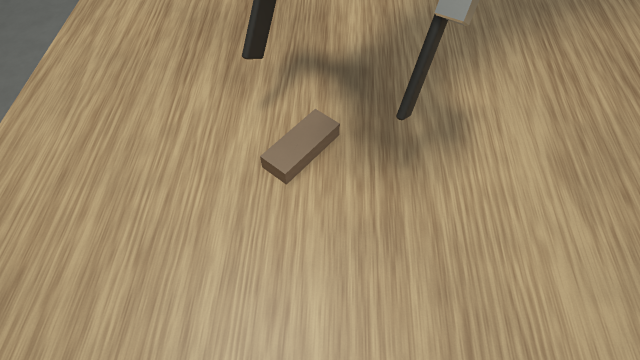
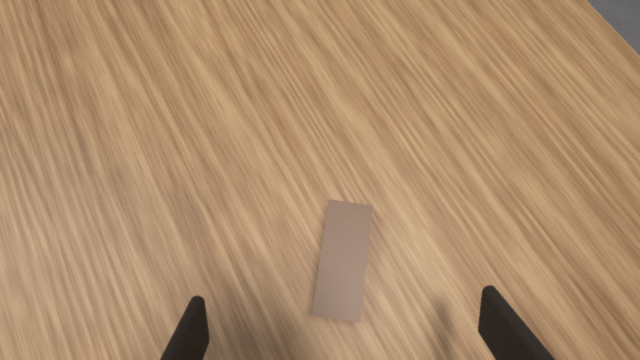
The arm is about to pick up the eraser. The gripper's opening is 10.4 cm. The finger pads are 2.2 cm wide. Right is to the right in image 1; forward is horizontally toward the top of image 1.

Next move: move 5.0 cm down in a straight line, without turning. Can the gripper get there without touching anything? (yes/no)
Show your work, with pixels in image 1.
Path of the gripper's tip: [323, 86] to [323, 137]
Height above the table: 4.0 cm to -0.9 cm
After 3.5 cm, a finger hits the table at [265, 95].
Answer: no
